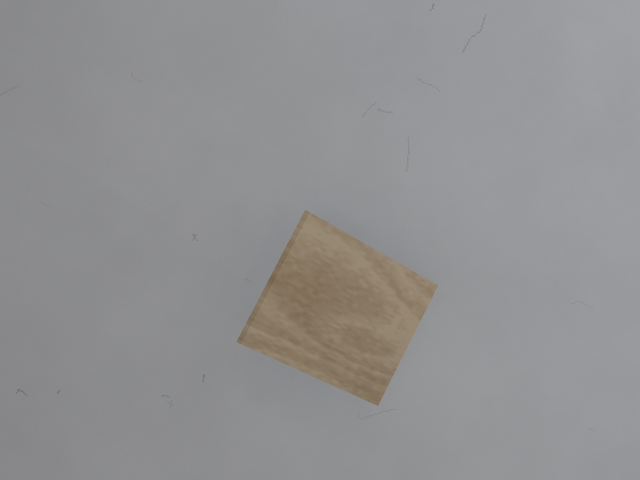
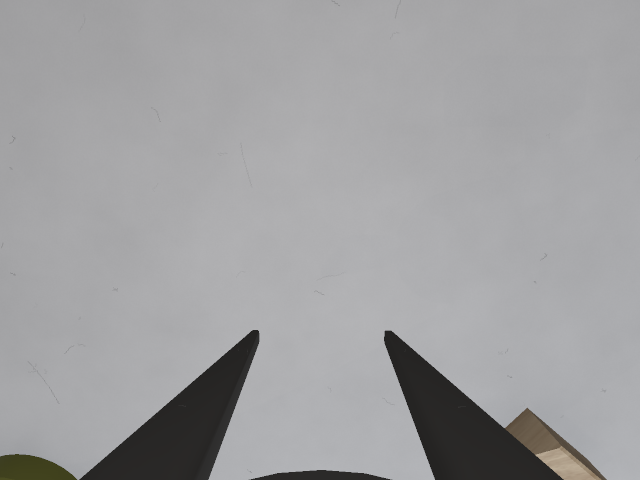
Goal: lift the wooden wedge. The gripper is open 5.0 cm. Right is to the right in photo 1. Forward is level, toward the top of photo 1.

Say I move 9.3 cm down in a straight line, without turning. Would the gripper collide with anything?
Yes
